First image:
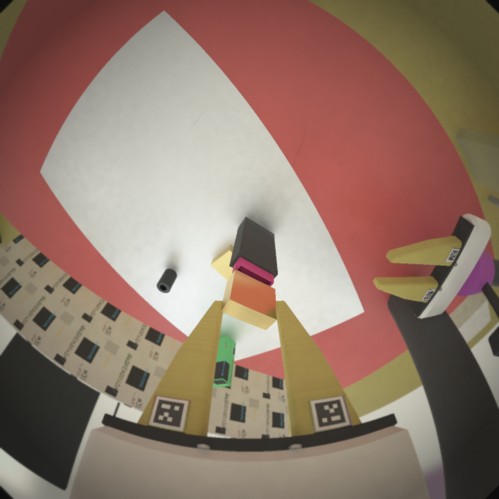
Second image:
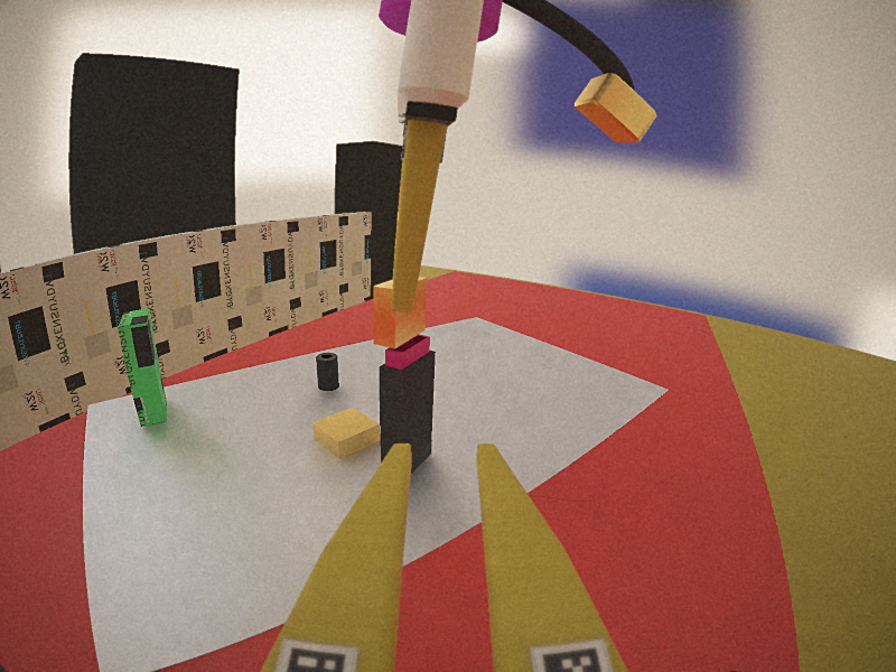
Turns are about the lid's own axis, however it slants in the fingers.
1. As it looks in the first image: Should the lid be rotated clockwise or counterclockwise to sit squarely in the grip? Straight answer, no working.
Counterclockwise
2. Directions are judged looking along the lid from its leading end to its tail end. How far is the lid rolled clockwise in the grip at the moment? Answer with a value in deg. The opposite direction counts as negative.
-30
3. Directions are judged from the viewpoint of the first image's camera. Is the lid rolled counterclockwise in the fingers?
No
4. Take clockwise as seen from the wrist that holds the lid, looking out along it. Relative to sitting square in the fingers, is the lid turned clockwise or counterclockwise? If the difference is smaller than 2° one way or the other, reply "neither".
Clockwise
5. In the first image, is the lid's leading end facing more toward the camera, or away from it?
Away
